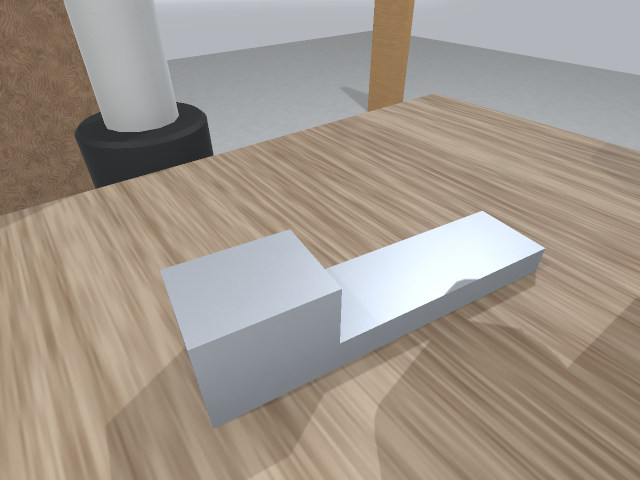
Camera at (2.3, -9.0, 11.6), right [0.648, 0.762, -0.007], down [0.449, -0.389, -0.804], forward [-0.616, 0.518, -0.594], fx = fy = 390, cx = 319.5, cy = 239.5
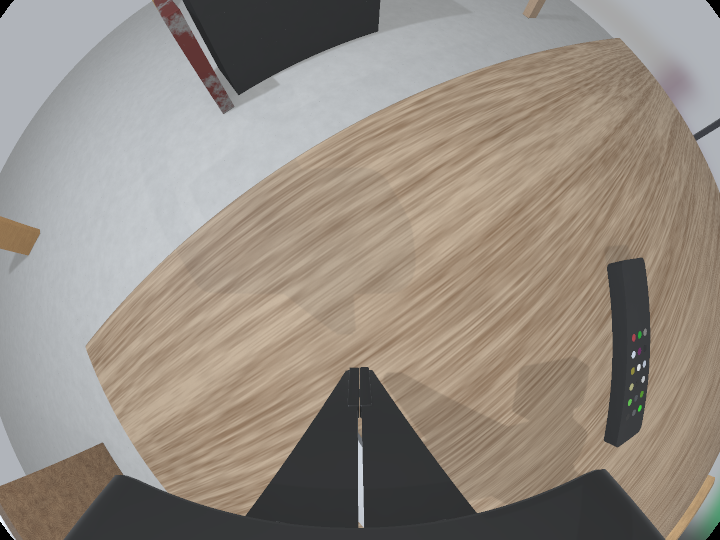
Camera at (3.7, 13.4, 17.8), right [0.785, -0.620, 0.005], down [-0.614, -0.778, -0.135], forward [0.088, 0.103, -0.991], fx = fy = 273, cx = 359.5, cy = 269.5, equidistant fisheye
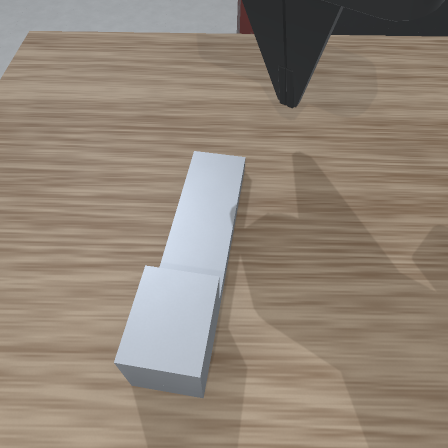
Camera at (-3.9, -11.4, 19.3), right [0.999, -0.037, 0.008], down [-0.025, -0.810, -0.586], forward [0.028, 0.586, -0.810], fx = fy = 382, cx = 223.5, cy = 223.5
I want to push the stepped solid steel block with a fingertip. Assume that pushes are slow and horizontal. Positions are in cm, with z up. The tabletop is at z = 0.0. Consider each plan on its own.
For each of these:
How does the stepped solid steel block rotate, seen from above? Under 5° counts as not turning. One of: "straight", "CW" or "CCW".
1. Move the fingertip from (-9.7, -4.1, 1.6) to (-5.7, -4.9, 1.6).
CCW
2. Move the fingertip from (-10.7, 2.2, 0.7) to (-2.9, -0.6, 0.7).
CW
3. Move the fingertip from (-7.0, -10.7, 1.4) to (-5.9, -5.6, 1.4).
straight
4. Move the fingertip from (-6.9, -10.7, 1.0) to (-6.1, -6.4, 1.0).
straight
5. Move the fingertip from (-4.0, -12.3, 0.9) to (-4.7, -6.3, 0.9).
straight
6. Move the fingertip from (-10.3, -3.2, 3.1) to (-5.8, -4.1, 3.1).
CCW
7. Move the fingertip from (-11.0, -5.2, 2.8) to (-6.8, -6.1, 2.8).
CCW
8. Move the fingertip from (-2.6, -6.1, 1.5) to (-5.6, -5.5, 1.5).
CW
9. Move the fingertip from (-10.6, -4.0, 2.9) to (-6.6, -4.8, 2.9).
CCW
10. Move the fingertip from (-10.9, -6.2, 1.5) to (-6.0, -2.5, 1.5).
CCW
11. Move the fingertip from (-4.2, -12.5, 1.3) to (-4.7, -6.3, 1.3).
straight
